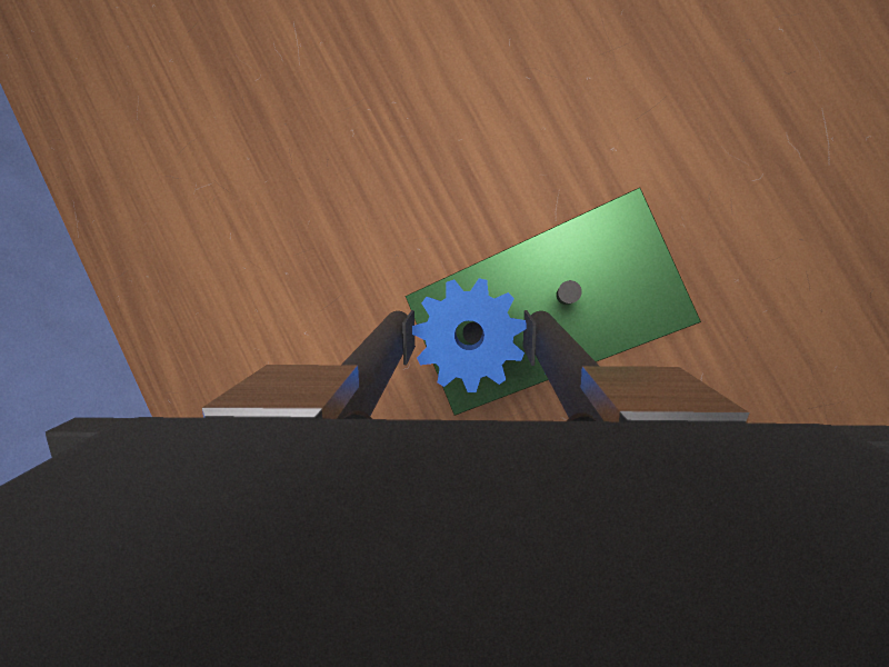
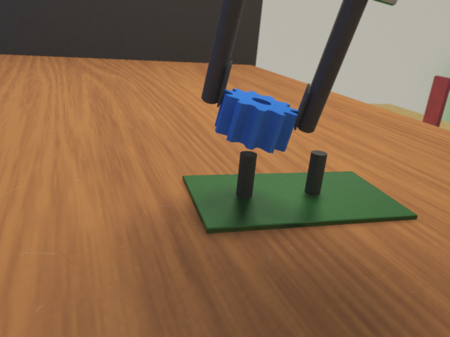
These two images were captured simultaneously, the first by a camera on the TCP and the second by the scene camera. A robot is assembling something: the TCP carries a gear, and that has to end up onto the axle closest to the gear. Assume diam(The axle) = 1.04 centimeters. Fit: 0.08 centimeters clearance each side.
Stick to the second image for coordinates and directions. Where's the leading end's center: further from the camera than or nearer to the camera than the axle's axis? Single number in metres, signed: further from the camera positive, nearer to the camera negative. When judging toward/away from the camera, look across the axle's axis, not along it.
0.001
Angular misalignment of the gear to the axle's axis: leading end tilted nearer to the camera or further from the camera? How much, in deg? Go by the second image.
further, 1.3°
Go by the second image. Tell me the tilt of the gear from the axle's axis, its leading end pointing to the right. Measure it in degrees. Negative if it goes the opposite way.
-10.4
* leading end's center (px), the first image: [469, 332]
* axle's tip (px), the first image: [473, 332]
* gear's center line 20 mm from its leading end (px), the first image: [469, 334]
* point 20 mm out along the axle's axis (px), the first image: [465, 334]
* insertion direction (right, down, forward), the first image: [0.22, -0.03, 0.98]
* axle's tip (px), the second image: [248, 153]
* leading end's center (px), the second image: [250, 136]
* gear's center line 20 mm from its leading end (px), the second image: [260, 105]
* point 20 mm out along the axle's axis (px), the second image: [252, 122]
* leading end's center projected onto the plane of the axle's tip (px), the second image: [248, 153]
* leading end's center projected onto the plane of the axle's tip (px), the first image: [473, 331]
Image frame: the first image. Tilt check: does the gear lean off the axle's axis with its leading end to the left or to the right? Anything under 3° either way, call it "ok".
left
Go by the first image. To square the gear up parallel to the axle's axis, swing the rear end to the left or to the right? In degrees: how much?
left, 10.4°
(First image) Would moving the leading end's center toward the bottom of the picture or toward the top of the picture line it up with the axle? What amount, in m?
down, 0.001 m
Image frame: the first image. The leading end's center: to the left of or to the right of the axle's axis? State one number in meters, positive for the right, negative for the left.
0.000
